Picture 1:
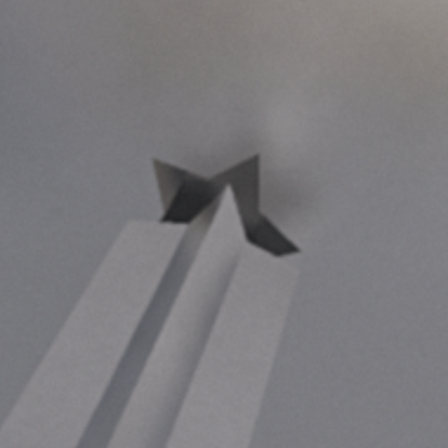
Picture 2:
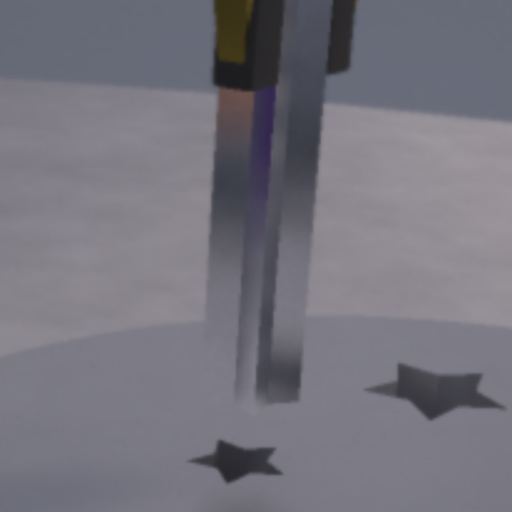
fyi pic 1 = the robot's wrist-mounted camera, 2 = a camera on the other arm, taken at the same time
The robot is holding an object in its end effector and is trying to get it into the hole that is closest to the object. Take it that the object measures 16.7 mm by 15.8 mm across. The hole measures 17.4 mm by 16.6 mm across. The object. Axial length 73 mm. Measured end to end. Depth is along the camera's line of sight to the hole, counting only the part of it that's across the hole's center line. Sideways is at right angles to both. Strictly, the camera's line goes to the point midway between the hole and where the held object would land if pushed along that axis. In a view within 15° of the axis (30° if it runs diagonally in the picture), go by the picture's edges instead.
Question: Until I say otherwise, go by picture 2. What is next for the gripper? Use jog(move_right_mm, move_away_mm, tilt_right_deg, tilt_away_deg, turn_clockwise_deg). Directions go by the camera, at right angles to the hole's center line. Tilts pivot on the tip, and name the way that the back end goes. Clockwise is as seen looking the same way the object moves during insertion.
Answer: jog(-1.1, -0.6, 0, 0, 17)

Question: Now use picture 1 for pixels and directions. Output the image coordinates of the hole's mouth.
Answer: (213, 227)

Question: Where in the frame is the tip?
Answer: (208, 271)

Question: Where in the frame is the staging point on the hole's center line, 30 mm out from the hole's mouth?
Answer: (168, 325)

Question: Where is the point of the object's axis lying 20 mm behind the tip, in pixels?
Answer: (177, 341)

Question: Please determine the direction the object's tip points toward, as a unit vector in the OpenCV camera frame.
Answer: [-0.01, -0.43, 0.90]

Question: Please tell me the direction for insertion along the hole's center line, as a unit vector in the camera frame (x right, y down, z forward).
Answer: [-0.01, -0.43, 0.90]

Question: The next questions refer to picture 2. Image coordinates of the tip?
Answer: (248, 394)

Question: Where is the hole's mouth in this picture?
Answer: (238, 460)

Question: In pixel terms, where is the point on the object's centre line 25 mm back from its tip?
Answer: (257, 255)

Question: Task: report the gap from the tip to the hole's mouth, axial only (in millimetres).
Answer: 12.5 mm

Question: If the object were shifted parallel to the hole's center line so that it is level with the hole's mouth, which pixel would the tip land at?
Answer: (245, 459)

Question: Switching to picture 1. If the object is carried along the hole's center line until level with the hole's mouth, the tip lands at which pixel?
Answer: (224, 233)
